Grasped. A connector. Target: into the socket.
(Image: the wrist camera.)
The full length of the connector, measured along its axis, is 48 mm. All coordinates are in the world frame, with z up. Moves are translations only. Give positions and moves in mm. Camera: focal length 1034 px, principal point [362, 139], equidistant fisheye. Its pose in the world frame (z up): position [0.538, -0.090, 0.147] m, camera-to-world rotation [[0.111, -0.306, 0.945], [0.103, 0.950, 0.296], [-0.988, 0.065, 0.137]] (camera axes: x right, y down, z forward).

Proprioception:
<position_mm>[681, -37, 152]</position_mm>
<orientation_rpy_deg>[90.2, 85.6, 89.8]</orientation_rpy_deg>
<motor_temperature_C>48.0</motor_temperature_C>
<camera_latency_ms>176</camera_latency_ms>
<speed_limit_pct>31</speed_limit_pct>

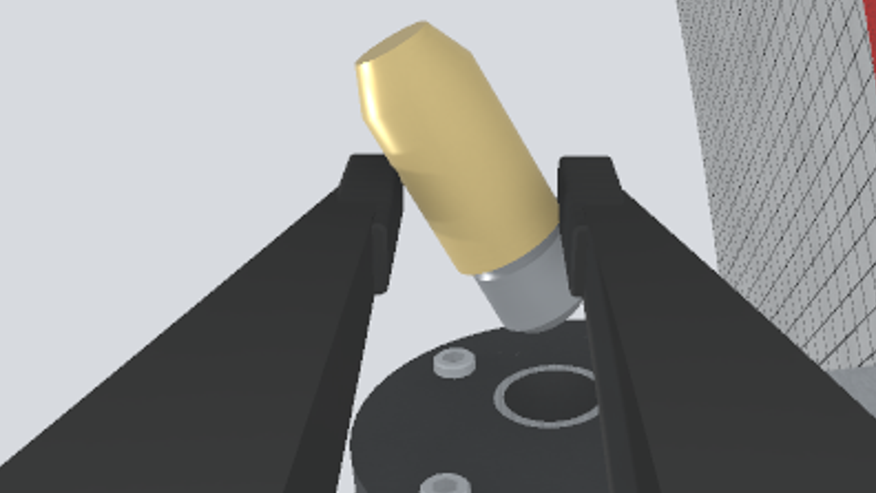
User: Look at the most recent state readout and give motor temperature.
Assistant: 48.0 C
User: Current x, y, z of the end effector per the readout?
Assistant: [681, -37, 152]
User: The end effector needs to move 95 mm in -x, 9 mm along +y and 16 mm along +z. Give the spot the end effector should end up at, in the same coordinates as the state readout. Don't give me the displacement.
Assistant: [586, -28, 168]
